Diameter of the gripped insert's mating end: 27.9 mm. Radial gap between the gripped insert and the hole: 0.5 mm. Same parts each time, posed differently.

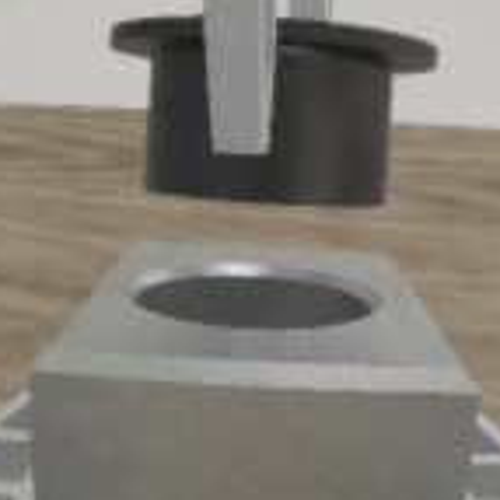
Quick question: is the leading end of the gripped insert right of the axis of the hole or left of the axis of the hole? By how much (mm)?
0.7 mm right
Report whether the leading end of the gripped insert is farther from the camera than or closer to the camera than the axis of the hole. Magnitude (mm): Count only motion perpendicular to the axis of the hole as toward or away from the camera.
3.4 mm closer
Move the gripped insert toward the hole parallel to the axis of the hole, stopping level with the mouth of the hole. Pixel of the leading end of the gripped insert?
[258, 299]

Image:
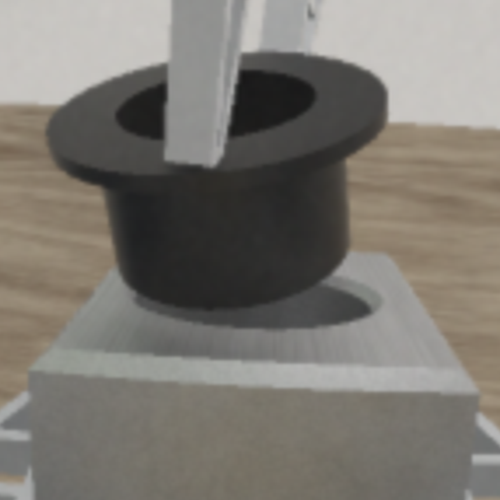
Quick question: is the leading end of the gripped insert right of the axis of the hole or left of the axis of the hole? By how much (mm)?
2.7 mm left
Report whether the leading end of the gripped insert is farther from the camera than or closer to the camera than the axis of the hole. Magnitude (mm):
1.5 mm closer
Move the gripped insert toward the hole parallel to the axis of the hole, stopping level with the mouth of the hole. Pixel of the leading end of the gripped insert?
[230, 294]

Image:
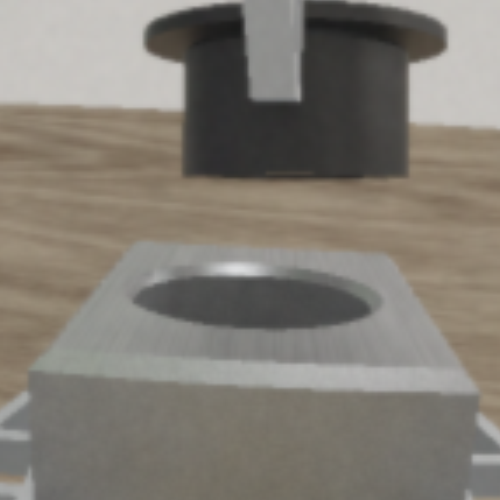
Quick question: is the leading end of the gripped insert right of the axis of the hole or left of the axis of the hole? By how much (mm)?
4.5 mm right
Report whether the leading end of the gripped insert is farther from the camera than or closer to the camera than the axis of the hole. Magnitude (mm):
3.6 mm farther
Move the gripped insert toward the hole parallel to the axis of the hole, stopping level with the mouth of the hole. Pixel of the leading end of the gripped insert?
[289, 286]

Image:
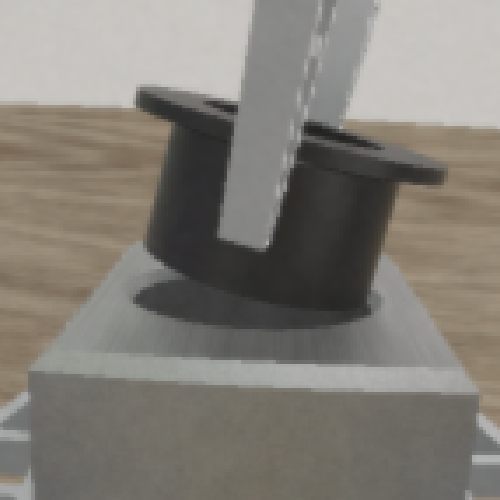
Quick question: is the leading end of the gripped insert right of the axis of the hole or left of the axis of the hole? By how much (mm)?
0.2 mm right
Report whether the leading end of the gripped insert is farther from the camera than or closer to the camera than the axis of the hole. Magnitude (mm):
0.2 mm farther
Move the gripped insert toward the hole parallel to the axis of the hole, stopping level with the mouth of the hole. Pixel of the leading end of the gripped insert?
[255, 291]
